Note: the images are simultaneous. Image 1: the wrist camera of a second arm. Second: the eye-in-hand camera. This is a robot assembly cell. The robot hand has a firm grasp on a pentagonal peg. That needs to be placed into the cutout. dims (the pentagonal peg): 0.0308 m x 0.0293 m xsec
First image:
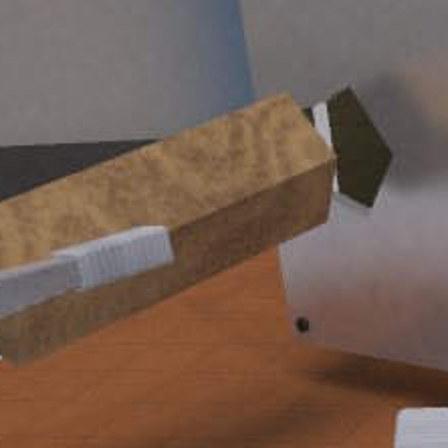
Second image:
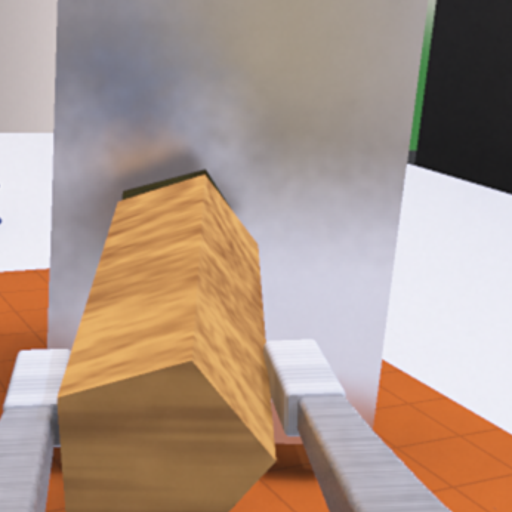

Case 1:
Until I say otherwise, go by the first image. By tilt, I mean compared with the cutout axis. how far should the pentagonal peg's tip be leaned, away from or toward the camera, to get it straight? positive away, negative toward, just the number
+7°
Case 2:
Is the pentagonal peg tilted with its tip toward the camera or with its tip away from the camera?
It's tilted 7° with its tip toward the camera.
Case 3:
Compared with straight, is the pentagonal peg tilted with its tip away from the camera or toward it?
It's tilted with its tip toward the camera.
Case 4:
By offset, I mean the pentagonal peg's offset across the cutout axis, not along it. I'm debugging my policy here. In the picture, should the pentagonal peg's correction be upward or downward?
Downward
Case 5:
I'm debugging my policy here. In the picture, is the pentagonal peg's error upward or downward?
Upward
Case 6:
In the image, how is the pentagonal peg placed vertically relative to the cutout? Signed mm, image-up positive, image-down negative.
+1.8 mm
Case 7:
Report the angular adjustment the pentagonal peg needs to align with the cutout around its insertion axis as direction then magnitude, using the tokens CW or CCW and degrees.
CW 5
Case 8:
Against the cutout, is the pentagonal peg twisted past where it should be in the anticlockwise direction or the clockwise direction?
anticlockwise
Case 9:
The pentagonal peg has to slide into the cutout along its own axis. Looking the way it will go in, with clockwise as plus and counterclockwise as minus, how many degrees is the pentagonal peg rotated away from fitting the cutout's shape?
-5°
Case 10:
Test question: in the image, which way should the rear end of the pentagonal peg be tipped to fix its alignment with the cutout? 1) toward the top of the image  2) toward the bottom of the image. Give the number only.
1
